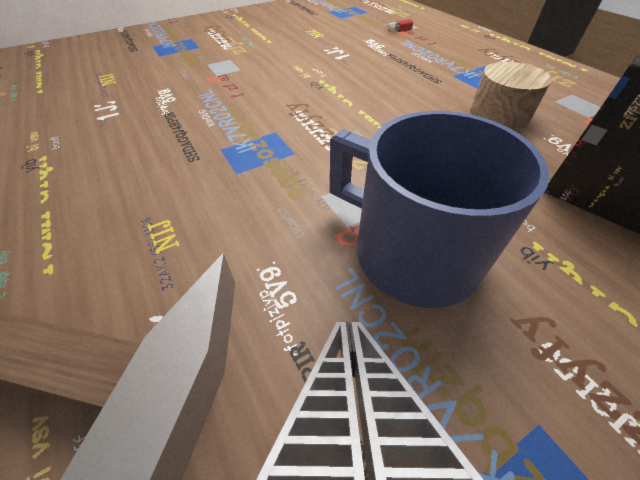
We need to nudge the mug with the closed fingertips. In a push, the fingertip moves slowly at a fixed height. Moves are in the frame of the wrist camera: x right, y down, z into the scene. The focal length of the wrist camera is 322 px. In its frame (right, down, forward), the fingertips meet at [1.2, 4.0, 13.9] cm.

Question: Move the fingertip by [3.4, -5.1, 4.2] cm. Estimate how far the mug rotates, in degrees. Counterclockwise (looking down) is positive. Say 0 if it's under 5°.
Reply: -7
